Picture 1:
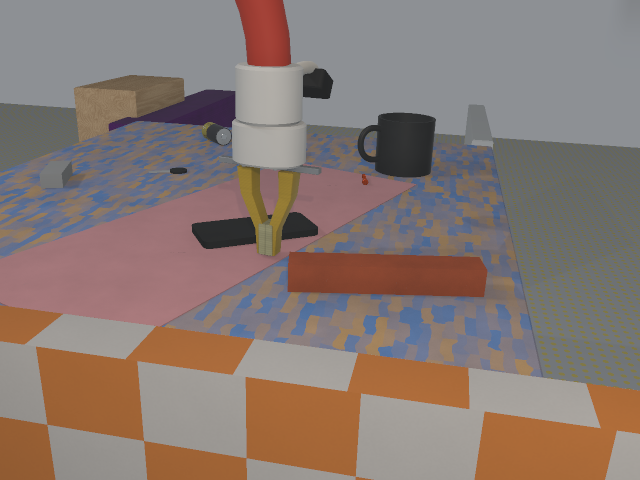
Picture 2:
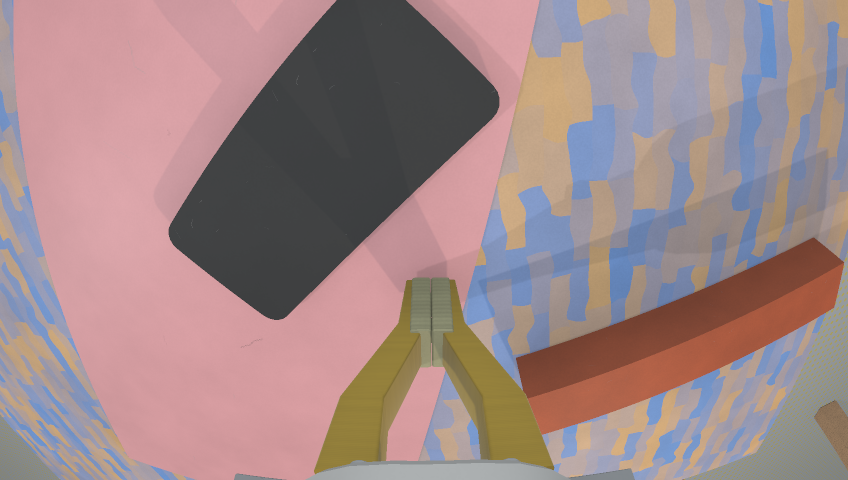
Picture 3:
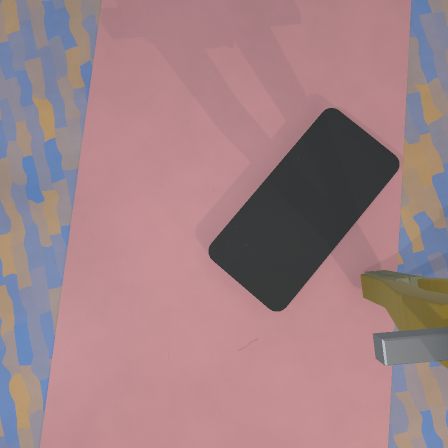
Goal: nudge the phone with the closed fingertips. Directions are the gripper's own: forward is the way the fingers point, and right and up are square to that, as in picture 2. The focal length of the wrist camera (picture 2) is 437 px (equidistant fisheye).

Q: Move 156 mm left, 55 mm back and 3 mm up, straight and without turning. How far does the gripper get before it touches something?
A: All the way

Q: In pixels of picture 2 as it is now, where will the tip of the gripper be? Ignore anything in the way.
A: (64, 356)

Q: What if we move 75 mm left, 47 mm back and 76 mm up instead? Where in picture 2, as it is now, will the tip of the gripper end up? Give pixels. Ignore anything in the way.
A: (167, 172)

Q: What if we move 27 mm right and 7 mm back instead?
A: (496, 304)
